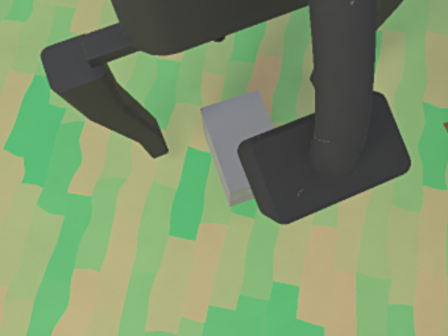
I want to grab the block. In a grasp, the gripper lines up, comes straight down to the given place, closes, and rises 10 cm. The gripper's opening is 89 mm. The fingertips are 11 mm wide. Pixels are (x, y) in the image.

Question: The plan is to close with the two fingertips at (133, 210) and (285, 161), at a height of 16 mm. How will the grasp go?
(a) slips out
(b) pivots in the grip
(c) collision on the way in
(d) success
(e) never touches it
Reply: d
